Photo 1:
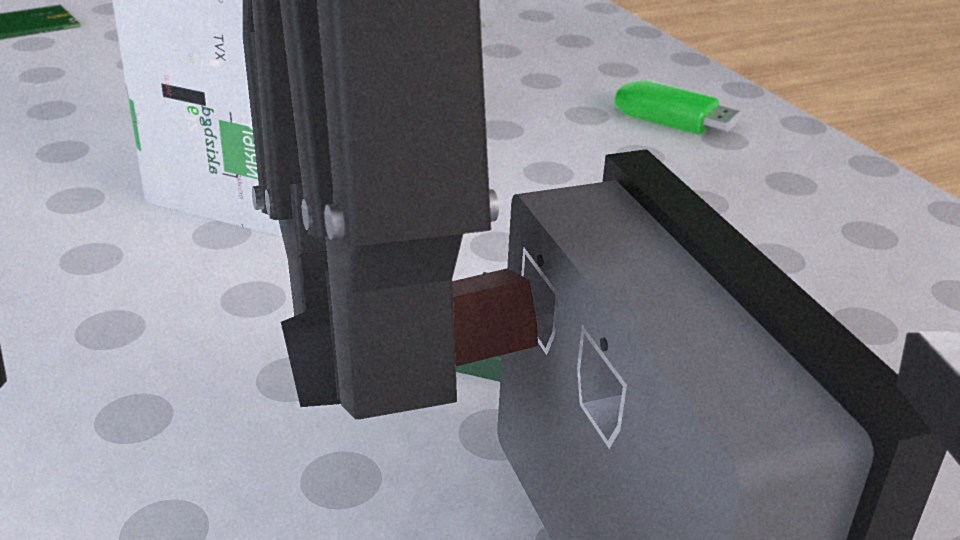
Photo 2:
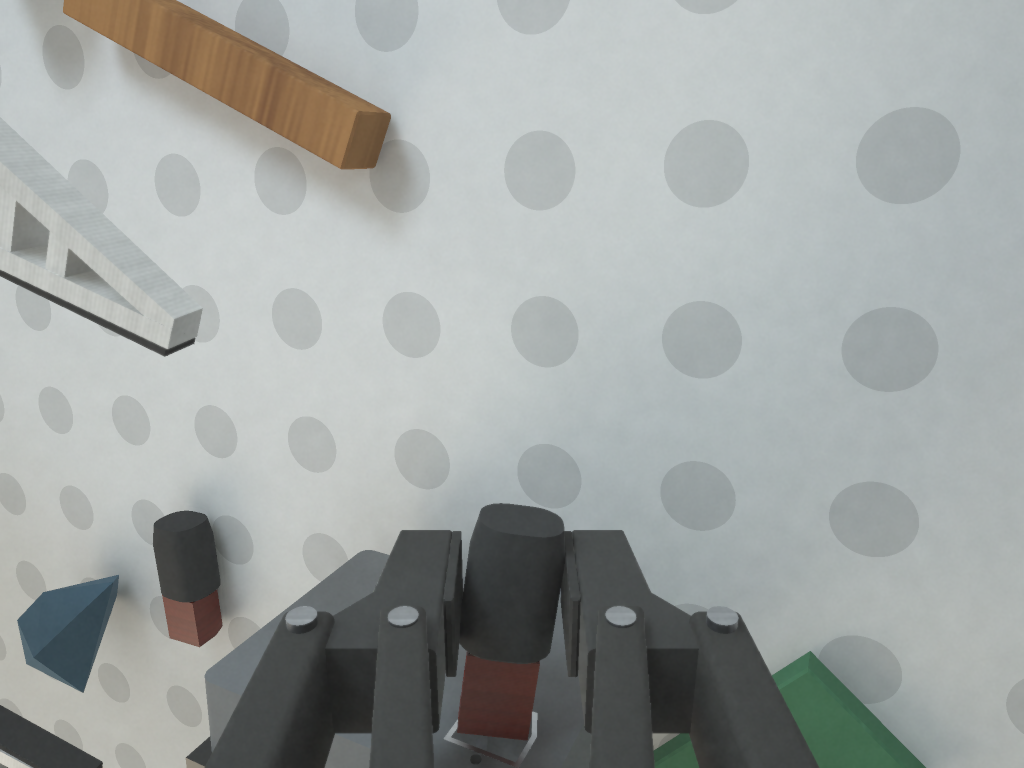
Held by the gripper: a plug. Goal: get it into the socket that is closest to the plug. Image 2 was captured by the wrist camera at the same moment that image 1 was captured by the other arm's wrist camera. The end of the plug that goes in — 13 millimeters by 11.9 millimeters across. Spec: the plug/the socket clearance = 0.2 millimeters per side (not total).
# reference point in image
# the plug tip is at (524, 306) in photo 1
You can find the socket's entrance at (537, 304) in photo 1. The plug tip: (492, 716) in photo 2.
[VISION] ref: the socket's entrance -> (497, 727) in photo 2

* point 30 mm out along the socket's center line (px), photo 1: (368, 334)
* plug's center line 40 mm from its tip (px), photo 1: (292, 363)
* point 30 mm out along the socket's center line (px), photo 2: (503, 591)
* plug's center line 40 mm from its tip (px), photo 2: (521, 521)
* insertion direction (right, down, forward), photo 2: [-0.04, 0.95, 0.31]
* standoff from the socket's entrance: 2.8 mm
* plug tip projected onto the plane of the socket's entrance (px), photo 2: (492, 728)
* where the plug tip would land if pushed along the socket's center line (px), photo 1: (539, 304)
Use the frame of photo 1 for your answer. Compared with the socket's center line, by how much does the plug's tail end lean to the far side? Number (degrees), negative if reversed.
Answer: 6
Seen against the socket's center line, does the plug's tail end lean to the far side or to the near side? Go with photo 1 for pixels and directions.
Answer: far side
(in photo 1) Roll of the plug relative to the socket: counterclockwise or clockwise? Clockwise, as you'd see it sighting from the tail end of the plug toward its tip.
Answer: counterclockwise
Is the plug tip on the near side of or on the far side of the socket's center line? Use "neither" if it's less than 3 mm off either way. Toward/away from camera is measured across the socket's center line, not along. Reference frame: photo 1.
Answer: neither
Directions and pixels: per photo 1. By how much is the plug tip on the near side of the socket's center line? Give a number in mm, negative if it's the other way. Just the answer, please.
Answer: 0.9
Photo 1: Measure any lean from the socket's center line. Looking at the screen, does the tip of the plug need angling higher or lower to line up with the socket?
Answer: Lower
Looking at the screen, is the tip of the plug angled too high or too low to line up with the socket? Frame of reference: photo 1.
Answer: Too high
